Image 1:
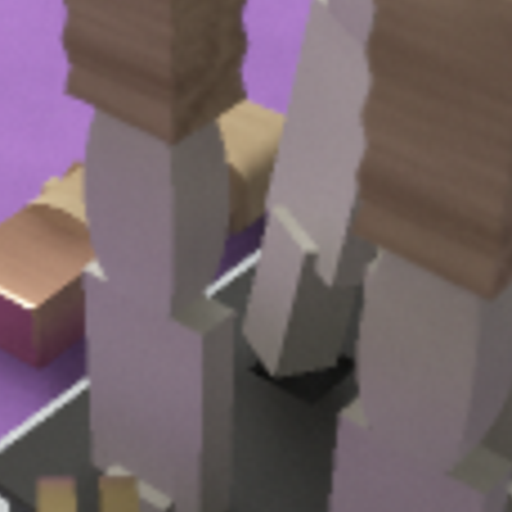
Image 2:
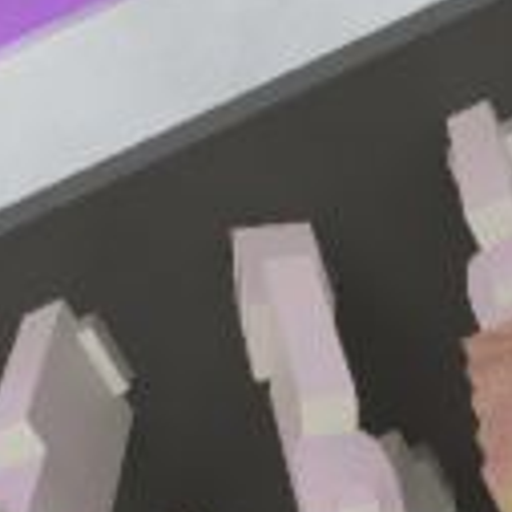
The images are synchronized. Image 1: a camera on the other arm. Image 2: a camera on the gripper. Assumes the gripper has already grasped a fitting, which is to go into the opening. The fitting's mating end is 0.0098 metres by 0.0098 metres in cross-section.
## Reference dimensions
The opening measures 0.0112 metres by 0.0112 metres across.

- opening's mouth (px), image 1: [304, 366]
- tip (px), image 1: [288, 350]
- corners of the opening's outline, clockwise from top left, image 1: [248, 369], [297, 329], [360, 364], [312, 406]
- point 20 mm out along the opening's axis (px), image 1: [312, 251]
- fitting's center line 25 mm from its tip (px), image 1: [325, 203]
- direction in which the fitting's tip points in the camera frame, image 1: [-0.14, 0.80, 0.58]
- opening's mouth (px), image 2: [285, 269]
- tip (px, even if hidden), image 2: [271, 259]
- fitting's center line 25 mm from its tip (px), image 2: [298, 353]
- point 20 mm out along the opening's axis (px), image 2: [281, 336]
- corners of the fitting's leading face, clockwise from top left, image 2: [233, 229], [306, 222], [309, 288], [237, 295]
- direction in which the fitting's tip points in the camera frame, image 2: [-0.22, -0.45, 0.86]
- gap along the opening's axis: 0.0018 m
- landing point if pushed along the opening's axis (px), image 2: [272, 253]
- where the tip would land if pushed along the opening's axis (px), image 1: [287, 360]
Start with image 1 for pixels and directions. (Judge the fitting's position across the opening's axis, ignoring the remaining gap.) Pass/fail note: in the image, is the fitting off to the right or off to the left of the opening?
Off to the left
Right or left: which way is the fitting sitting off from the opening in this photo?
left
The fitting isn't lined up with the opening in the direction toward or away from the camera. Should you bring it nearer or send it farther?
Nearer
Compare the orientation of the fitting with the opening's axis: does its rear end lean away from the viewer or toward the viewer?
away
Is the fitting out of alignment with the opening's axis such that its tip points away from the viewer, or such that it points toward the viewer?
toward
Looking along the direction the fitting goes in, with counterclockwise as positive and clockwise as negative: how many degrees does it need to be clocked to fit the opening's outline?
24°
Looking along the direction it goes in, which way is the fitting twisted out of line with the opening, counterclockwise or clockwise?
It's twisted 24° clockwise out of line.
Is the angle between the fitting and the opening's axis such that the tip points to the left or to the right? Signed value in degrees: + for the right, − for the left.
-9
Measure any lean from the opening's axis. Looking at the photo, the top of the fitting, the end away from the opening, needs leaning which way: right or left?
left
